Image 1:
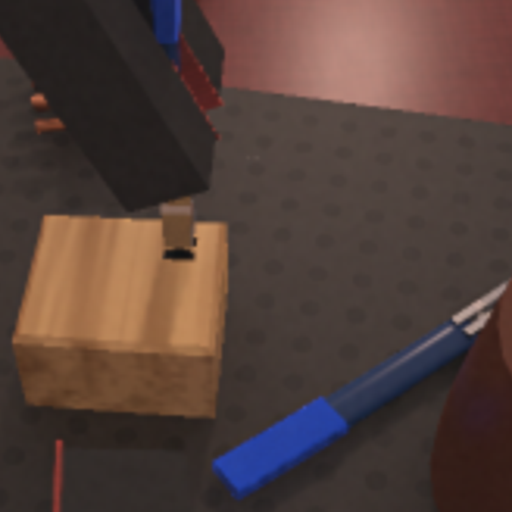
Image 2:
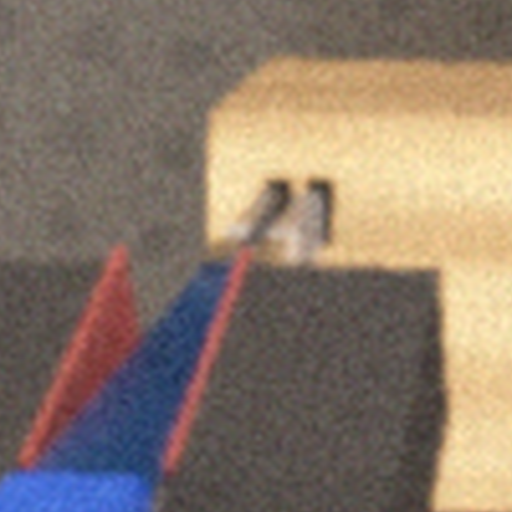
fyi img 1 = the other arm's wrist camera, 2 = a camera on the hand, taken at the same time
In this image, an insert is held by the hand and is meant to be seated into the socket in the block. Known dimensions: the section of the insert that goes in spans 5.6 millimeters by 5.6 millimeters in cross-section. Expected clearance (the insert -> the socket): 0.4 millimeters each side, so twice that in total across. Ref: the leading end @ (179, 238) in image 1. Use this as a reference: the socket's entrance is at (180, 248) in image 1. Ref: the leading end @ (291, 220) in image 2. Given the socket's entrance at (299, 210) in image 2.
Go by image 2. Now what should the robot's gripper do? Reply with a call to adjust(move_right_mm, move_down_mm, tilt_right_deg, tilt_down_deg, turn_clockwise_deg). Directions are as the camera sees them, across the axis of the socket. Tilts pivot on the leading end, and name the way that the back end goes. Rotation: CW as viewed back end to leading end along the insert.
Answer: adjust(0.0, 0.0, 0, 0, 0)

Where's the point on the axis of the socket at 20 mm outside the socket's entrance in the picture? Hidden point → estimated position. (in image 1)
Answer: (176, 175)

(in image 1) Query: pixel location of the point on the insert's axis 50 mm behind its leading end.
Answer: (168, 34)

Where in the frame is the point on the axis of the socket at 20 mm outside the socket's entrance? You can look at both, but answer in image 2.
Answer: (237, 291)

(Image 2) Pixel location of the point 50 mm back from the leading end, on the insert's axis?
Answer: (83, 494)

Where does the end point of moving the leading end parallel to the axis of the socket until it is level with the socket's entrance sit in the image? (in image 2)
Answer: (299, 210)

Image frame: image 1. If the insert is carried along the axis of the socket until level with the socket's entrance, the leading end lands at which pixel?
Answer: (180, 248)
